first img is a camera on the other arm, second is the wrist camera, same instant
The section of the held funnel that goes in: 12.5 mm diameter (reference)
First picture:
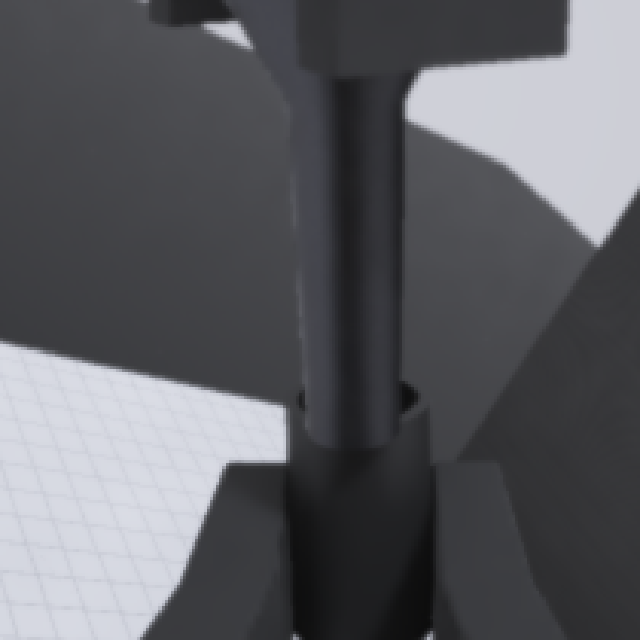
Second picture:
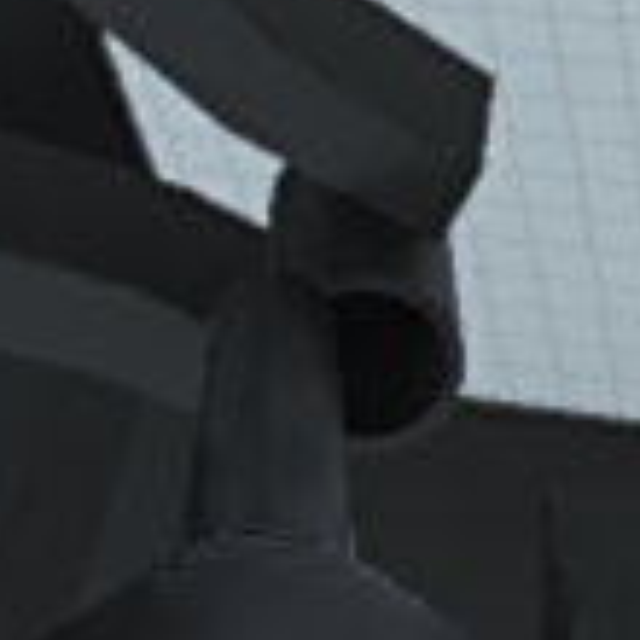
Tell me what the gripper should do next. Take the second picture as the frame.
Move the held funnel 7 mm to the right and 4 mm further from the camera. Then push it straight in.
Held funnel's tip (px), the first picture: [353, 429]
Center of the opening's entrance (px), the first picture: [357, 397]
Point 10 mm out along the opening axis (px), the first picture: [355, 313]
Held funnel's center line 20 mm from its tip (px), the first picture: [349, 248]
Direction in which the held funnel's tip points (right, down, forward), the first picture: [0.02, 0.99, 0.16]
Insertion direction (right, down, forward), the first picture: [0.02, 0.99, 0.16]
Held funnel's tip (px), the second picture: [273, 324]
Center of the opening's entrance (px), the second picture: [364, 365]
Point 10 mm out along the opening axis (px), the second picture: [368, 433]
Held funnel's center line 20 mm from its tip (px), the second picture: [269, 463]
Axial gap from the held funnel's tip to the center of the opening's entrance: 0 mm
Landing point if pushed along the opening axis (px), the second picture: [273, 323]
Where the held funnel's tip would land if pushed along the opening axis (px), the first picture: [354, 430]
